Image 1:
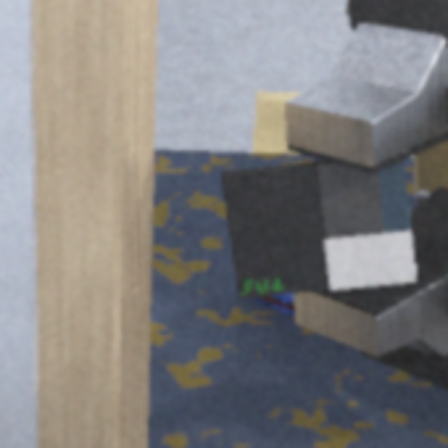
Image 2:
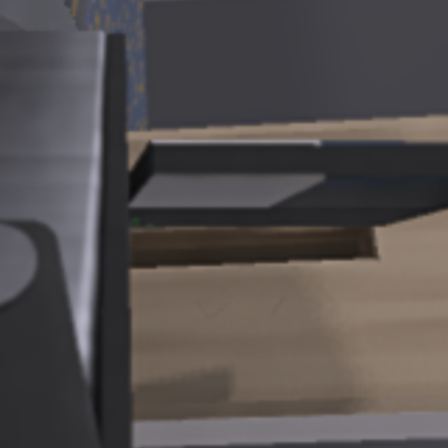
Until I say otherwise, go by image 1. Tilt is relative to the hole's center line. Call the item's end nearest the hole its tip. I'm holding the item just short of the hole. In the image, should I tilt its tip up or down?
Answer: Up
